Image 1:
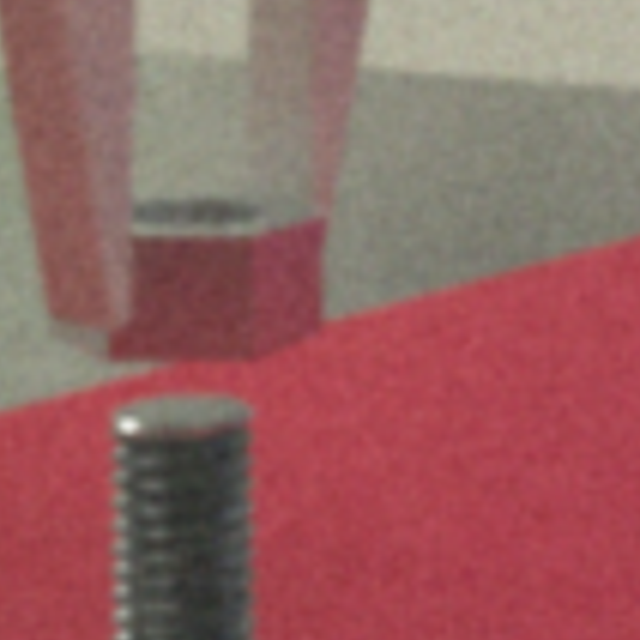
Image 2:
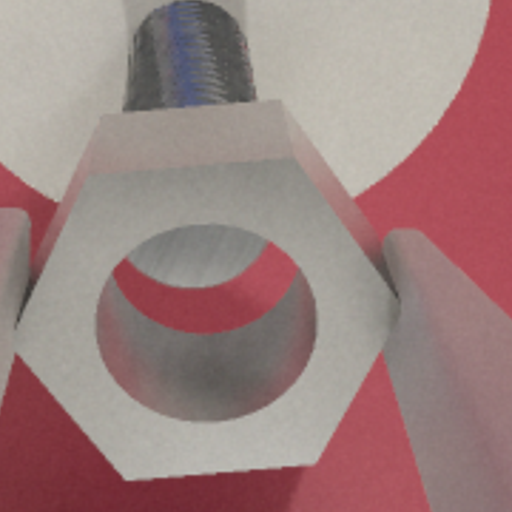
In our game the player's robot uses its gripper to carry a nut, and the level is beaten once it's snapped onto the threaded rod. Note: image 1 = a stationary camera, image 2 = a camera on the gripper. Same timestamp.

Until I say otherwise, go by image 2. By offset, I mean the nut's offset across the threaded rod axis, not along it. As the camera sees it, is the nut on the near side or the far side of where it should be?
the near side

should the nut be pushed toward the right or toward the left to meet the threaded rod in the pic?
toward the left

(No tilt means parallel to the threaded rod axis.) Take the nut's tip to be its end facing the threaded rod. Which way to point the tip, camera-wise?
Toward the camera.

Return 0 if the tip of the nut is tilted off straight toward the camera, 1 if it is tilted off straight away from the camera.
1

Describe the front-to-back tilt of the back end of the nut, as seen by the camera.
Leaning toward the camera
